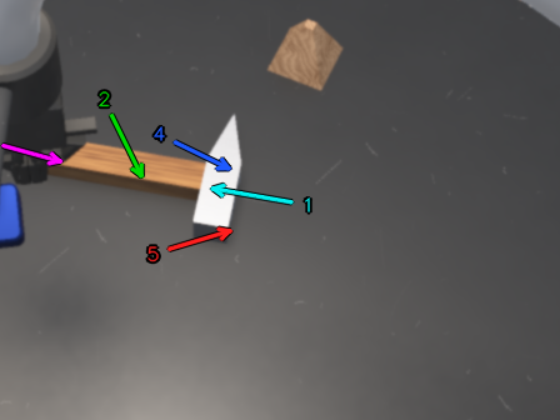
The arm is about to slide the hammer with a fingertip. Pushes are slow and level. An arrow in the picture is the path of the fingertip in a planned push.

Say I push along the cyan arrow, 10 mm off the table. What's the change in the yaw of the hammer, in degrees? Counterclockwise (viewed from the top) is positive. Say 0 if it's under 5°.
0

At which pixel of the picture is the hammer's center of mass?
[210, 185]

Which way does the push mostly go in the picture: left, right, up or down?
left
